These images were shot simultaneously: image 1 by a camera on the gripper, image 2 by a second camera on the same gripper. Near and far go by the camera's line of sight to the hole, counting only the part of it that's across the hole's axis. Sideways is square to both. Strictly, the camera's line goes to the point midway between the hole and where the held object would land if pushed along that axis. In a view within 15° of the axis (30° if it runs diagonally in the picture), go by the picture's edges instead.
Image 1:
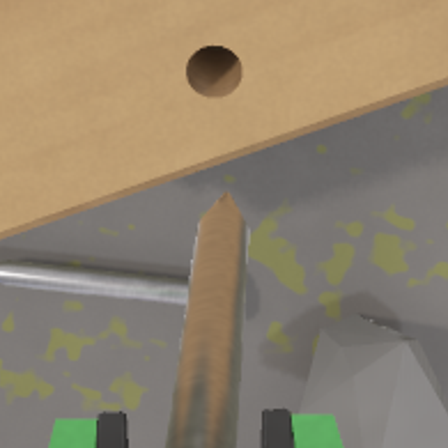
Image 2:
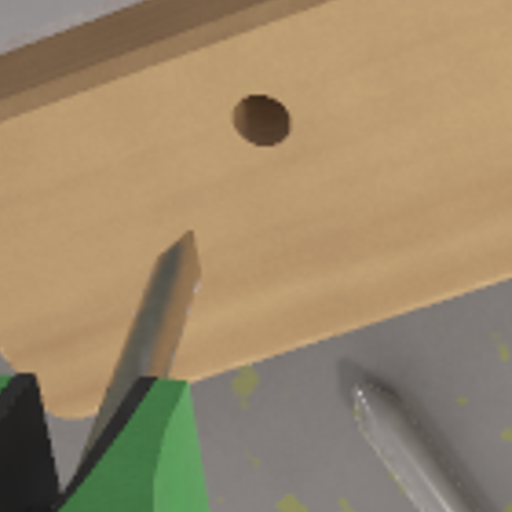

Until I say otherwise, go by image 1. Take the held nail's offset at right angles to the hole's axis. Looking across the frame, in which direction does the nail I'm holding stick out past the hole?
To the right.
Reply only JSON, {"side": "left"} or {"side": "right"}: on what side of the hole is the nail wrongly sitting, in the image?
{"side": "right"}
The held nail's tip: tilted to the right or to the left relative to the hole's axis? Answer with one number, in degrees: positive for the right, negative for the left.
3
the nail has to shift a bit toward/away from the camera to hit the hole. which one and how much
toward, 1.9 mm
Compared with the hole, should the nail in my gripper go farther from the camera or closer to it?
It should go closer to the camera.
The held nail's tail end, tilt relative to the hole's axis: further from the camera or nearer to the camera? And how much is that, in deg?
0°
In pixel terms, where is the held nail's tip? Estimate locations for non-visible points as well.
[226, 194]
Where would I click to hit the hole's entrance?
[214, 71]
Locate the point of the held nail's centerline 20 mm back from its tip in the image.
[214, 314]
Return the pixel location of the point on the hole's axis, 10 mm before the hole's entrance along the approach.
[213, 105]
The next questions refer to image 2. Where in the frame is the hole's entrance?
[261, 120]
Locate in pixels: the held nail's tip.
[190, 233]
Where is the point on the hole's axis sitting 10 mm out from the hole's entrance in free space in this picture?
[243, 164]
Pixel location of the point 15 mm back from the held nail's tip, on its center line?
[161, 316]
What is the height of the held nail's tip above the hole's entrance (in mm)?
27.3 mm
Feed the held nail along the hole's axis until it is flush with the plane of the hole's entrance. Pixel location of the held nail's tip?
[245, 105]
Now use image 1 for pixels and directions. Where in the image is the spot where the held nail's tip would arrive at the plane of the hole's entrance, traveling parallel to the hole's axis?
[227, 87]
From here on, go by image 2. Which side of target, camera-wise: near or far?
Near.
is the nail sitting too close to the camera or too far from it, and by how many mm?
too close to the camera, 1.0 mm
